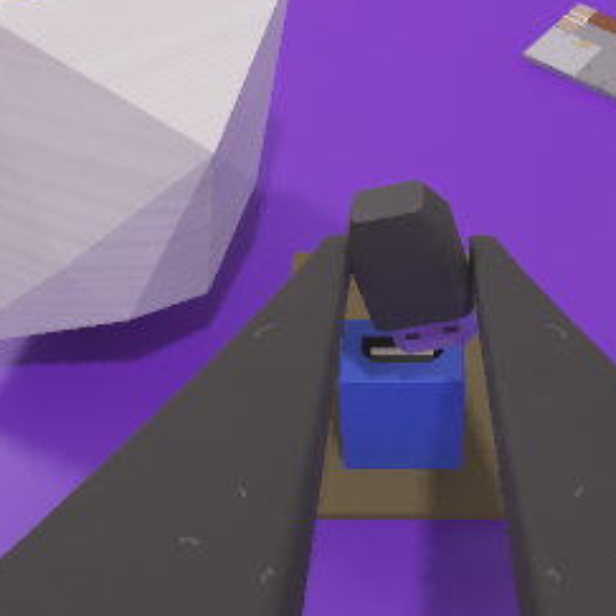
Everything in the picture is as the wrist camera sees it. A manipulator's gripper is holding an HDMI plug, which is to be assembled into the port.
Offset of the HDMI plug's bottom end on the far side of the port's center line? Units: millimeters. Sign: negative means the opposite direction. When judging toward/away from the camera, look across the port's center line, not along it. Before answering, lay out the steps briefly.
Tip at (437, 337), port at (402, 348)
Gap along the axis ≈ 12.5 mm
Pushed straight in, it lands at (436, 386)
Its miss has a component of 37.4 px to the near side
Scale that way ≈ 5.33 px/mm
Offset = 37.4 / 5.33 = 7.0 mm
So: -7.0
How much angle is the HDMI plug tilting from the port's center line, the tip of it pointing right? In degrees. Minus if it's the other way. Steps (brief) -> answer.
Tip at (437, 337)
30 mm back along its center line: (389, 207)
If it were straight, that would be at (440, 204)
The difference has a component of 50.3 px left
At about 6.67 px/mm, that's 50.3 / 6.67 = 7.5 mm
Its back end leans asin(7.5 / 30) = 14° that way, so its tip points right
So: 14
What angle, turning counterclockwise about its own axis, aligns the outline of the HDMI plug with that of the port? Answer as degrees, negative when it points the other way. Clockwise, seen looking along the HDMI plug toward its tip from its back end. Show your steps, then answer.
Across its tip, its midline runs from (396, 345) to (479, 330)
Matched to the port, that would run from (396, 345) to (479, 330)
So it's rolled about 0°
So: 0
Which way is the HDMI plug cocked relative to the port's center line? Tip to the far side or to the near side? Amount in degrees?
1 degree to the near side
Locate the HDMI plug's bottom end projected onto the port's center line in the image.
(402, 300)
